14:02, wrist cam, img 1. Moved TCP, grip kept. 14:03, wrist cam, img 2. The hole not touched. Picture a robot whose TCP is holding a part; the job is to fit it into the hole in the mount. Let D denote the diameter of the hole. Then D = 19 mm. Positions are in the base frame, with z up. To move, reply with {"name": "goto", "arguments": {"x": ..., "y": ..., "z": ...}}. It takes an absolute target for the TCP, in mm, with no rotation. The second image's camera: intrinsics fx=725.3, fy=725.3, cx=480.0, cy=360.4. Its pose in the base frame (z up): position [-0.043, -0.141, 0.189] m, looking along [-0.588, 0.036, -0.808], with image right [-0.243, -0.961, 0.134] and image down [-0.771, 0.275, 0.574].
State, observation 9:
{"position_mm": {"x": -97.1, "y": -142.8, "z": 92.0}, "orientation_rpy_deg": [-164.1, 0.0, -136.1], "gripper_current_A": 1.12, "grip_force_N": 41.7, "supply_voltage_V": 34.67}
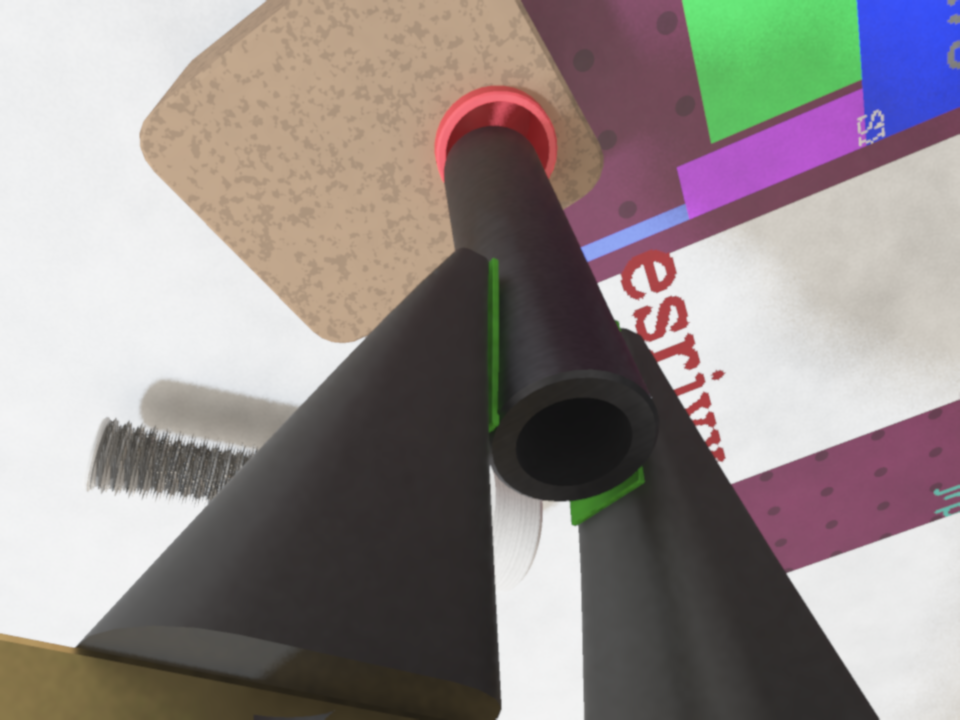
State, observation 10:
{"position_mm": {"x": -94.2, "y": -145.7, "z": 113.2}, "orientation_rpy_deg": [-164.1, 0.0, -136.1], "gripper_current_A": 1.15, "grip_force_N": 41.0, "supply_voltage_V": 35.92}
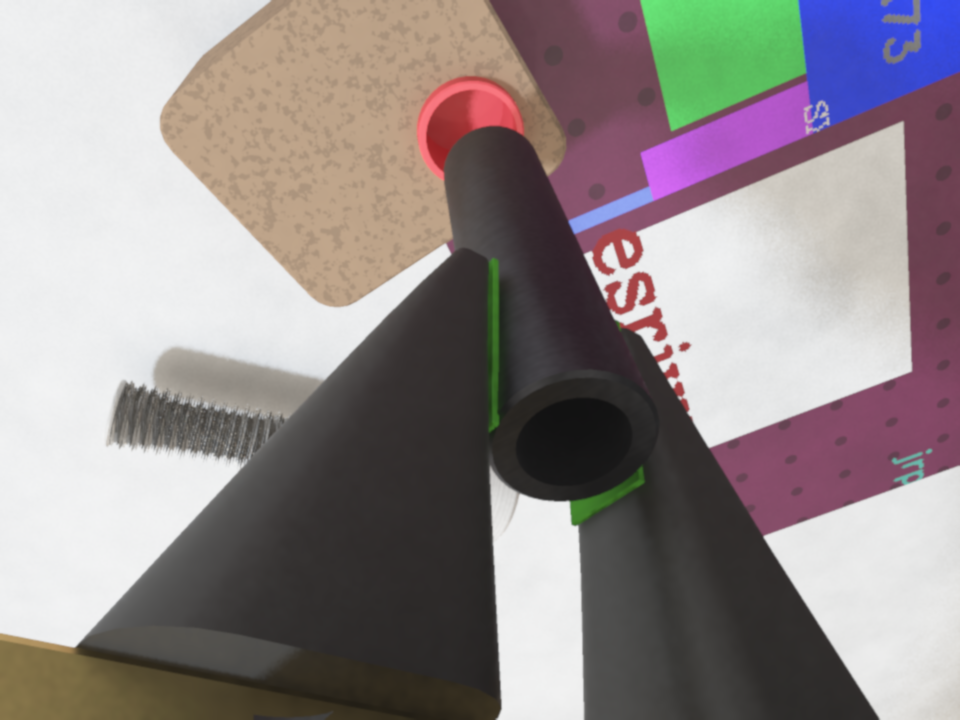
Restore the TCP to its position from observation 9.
{"name": "goto", "arguments": {"x": -97.1, "y": -142.8, "z": 92.0}}

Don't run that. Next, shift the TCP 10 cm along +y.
{"name": "goto", "arguments": {"x": -94.2, "y": -45.7, "z": 113.2}}

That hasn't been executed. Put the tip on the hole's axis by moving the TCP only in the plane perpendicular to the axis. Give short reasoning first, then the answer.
Now at {"x": -94.2, "y": -145.7, "z": 113.2}
Move by {"x": -0.8, "y": 0.9, "z": 0.0}
x: -94.2 - 0.8 = -95.0
y: -145.7 + 0.9 = -144.8
z: 113.2 + 0.0 = 113.2
Final answer: {"name": "goto", "arguments": {"x": -95.0, "y": -144.8, "z": 113.2}}
